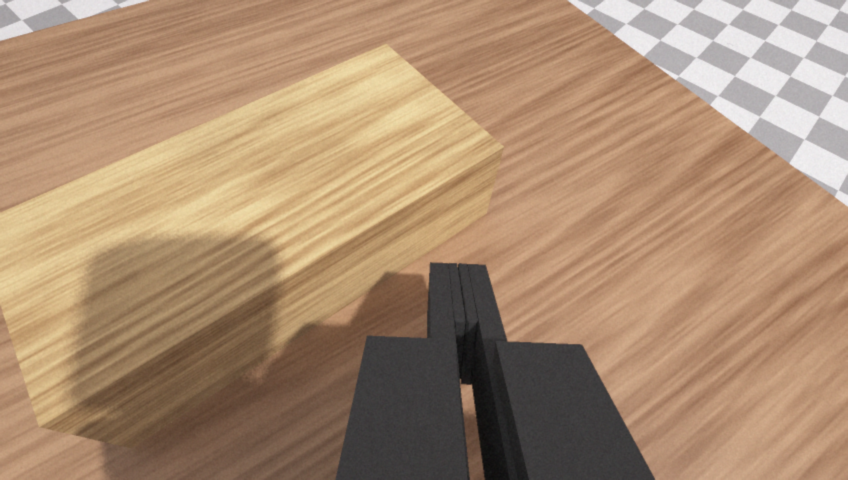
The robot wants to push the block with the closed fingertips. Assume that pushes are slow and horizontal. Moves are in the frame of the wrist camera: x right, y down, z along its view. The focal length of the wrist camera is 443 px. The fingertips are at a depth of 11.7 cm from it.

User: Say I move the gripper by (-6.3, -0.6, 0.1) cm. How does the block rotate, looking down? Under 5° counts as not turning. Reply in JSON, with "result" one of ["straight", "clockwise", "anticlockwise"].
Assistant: {"result": "clockwise"}

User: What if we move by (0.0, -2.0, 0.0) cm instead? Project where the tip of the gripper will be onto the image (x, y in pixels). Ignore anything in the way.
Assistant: (455, 213)
